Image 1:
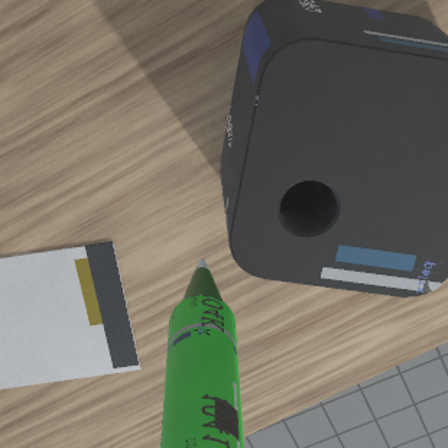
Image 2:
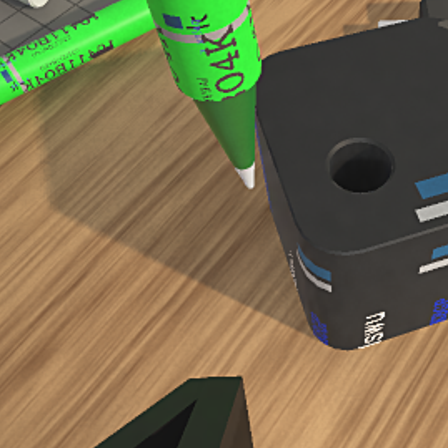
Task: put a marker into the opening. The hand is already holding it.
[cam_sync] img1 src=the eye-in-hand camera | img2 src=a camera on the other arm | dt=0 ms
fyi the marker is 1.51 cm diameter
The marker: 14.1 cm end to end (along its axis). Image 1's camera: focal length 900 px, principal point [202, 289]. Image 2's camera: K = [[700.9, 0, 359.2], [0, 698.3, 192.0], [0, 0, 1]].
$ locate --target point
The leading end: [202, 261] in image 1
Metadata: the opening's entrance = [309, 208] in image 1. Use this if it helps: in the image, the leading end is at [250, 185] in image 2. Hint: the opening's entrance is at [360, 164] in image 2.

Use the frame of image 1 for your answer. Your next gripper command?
Tilt the marker's tail end 2° away from the camera, pivoting on its leading end. Shift the marker 30.7 mm right. Then push it straight in.
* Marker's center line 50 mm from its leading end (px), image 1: [202, 360]
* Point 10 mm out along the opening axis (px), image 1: [314, 223]
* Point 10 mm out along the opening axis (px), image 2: [360, 139]
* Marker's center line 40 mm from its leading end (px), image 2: [211, 44]
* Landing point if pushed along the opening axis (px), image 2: [260, 232]
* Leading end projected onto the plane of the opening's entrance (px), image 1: [200, 230]
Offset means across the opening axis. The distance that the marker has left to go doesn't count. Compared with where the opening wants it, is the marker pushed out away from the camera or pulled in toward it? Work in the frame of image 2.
Pulled in
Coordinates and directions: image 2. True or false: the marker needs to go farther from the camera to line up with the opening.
True
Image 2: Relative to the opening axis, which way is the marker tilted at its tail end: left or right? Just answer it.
Left
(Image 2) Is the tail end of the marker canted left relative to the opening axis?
Yes
